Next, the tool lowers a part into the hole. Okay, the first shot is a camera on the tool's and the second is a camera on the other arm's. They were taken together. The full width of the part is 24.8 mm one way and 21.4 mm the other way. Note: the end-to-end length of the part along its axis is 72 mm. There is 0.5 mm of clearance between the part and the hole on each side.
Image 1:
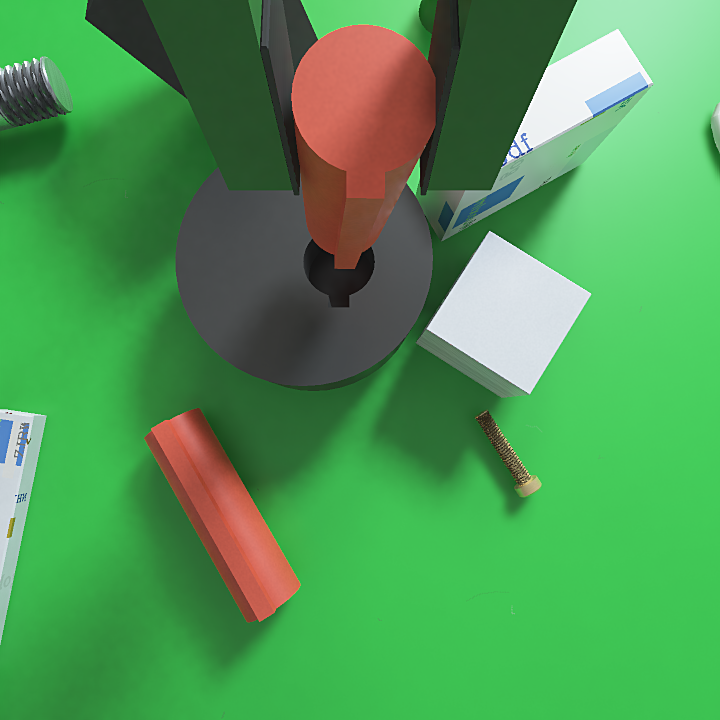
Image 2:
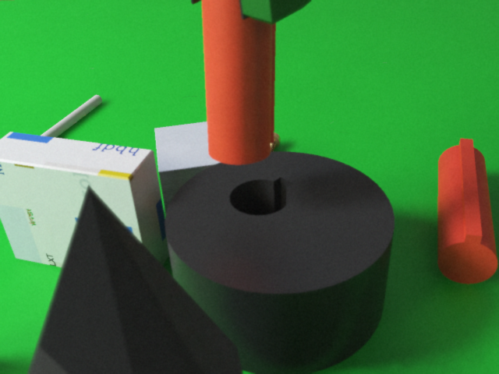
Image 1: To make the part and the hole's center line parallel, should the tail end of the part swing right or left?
left

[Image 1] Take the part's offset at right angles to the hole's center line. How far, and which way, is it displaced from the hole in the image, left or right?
3.0 mm right

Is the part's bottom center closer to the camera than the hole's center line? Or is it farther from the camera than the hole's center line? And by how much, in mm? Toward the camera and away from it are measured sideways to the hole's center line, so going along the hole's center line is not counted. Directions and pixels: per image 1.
6.1 mm farther

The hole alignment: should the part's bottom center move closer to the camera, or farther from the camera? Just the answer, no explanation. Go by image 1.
closer

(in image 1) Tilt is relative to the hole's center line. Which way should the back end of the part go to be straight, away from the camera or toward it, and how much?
Away from the camera, 7 degrees.
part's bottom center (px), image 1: (344,217)
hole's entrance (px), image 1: (339,261)
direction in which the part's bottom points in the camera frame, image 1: [-0.07, -0.02, 1.00]
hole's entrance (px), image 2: (259,196)
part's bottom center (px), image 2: (239,151)
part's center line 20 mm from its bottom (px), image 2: (238,95)
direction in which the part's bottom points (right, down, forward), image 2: [0.01, 0.89, 0.46]
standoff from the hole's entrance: 21.6 mm
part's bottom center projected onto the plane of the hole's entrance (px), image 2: (242,201)
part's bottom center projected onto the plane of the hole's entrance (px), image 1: (346,241)
